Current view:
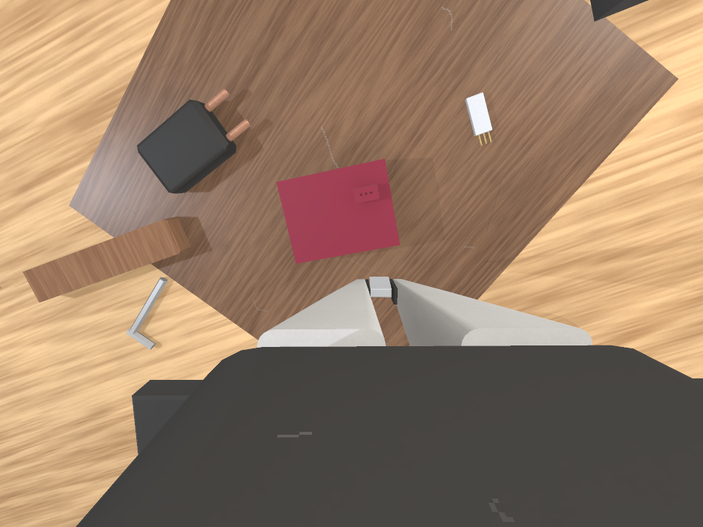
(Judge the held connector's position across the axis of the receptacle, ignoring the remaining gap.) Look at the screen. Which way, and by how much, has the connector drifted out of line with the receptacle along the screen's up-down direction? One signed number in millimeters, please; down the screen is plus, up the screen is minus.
+37.1 mm
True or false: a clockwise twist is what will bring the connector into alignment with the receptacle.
False
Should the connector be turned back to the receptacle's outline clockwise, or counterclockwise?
counterclockwise
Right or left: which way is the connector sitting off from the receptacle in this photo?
right
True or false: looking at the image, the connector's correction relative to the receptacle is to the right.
False
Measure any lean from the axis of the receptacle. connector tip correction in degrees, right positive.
3
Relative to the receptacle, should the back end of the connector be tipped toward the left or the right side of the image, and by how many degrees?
Toward the left side, 3 degrees
